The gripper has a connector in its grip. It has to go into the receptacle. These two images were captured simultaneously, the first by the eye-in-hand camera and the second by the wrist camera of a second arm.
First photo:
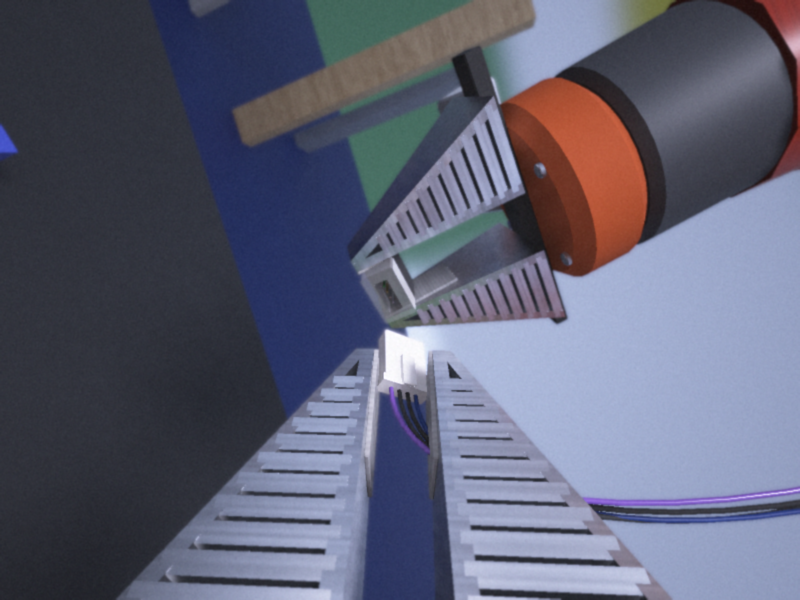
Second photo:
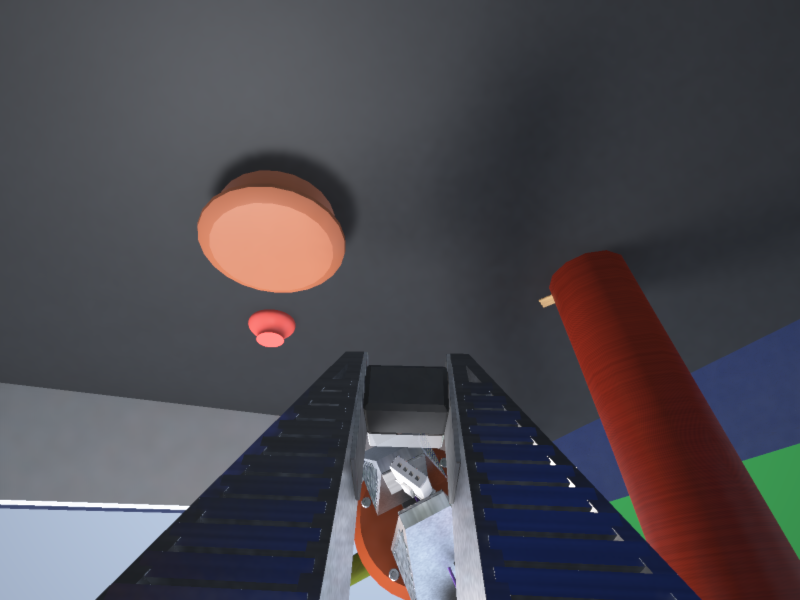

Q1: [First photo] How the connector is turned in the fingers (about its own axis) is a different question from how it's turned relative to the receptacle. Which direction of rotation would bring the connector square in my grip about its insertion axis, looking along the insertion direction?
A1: Counterclockwise

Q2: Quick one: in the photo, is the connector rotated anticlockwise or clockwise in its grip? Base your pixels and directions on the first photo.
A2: It's rotated clockwise in its grip.

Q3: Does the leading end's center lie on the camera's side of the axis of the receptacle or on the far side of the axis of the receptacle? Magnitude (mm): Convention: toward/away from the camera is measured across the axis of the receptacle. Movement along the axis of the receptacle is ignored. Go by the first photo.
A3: 1 mm to the camera's side

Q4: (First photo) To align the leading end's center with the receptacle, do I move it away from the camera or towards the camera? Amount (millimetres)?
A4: 1 mm away

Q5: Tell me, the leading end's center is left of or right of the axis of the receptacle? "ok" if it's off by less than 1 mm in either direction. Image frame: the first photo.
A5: right

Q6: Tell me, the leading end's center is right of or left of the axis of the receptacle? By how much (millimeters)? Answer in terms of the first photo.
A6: 4 mm right

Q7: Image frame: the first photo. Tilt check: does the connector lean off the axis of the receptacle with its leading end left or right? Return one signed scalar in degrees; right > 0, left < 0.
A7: -2

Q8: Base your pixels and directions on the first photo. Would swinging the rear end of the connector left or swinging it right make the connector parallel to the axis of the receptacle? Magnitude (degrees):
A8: 2° left

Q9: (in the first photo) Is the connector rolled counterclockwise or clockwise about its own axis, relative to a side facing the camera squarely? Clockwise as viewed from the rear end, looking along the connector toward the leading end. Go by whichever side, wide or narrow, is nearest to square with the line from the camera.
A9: clockwise

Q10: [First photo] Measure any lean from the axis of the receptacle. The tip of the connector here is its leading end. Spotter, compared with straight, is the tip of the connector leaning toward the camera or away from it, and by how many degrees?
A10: Toward the camera, 9°

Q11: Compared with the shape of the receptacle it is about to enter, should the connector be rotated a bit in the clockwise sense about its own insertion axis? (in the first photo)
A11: Yes

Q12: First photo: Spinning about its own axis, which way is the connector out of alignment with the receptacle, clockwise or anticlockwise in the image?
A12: It's out anticlockwise.
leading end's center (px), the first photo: [400, 341]
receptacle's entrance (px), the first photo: [388, 296]
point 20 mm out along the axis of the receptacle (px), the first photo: [387, 328]
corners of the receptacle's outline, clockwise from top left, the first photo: [373, 285], [386, 279], [403, 307], [390, 313]
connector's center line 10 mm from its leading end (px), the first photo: [402, 366]
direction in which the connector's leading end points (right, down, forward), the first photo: [-0.01, -0.67, 0.75]
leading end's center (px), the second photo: [408, 471]
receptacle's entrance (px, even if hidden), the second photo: [405, 425]
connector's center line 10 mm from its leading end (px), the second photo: [412, 479]
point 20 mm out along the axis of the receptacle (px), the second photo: [405, 451]
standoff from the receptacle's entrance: 28 mm
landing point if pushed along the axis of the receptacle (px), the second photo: [409, 439]
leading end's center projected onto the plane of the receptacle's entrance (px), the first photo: [400, 294]

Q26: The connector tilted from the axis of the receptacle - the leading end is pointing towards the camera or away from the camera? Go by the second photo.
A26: towards

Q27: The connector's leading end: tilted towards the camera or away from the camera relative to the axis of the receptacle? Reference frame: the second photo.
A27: towards
